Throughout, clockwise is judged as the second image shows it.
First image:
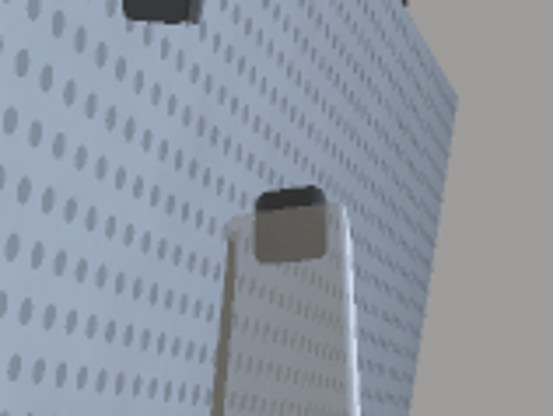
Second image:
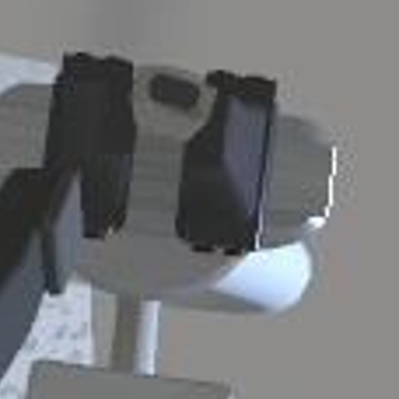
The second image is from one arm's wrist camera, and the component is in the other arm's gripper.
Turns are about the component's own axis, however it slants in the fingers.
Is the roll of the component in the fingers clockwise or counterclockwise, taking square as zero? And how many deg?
clockwise, 10°
